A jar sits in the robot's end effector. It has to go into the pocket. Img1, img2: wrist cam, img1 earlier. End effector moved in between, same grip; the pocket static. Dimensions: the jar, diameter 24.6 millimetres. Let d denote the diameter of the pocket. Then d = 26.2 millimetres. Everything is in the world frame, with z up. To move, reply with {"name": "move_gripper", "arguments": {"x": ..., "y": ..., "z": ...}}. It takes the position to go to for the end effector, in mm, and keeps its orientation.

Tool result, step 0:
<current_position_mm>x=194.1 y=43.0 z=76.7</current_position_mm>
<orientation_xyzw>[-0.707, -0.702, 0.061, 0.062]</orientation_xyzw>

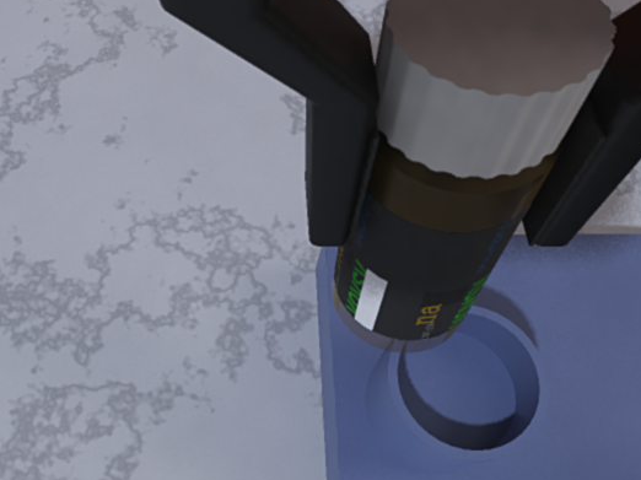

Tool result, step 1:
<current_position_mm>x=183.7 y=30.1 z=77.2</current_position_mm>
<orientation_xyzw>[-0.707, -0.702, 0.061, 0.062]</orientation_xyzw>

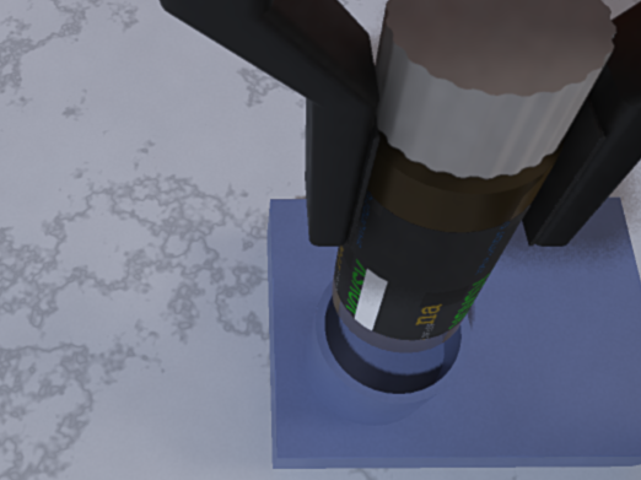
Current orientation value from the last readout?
[-0.707, -0.702, 0.061, 0.062]
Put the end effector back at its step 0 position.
{"name": "move_gripper", "arguments": {"x": 194.1, "y": 43.0, "z": 76.7}}
